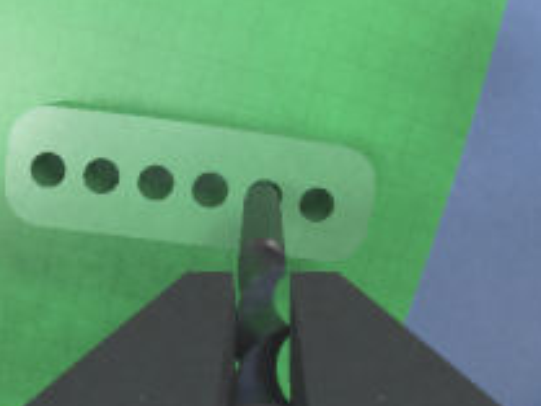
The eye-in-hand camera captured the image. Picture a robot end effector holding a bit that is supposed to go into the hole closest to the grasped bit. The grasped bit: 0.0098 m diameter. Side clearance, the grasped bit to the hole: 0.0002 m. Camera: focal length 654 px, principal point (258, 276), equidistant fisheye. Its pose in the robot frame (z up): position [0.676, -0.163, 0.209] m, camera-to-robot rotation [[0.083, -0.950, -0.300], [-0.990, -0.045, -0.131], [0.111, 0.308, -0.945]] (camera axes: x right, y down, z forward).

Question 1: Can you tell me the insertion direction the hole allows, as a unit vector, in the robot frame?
[0.00, 0.00, -1.00]

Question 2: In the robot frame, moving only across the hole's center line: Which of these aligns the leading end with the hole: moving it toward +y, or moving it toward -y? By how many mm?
2 mm -y

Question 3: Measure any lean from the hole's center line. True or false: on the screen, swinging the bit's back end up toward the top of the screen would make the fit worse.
False

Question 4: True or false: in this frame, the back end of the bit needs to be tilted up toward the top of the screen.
True

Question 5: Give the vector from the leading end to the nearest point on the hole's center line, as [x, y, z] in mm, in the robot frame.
[-0.5, -1.7, 0.0]

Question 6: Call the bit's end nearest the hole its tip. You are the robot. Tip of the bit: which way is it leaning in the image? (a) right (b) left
a

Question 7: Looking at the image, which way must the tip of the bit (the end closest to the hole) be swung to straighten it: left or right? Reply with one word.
left

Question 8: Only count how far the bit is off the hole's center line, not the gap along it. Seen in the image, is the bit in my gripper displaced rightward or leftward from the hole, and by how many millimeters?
Leftward, 2 mm

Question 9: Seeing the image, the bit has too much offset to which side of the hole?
The left

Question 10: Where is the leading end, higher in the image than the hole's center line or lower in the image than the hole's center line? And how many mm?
1 mm higher

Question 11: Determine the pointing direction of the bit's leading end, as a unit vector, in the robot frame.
[0.09, -0.11, -0.99]

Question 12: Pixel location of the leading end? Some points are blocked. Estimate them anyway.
(262, 201)

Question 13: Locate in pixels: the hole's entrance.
(264, 197)

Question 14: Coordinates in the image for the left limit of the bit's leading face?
(247, 201)

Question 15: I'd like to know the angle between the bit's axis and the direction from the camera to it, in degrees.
16

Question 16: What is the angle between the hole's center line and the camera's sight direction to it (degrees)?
13

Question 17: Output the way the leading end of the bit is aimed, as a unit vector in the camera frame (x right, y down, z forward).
[0.01, -0.38, 0.92]

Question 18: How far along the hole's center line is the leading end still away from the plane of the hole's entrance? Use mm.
Hard to tell when looking along the axis: about 5 to 24 mm. A side view would settle it.

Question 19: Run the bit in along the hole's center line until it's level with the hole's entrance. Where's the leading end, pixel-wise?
(258, 195)
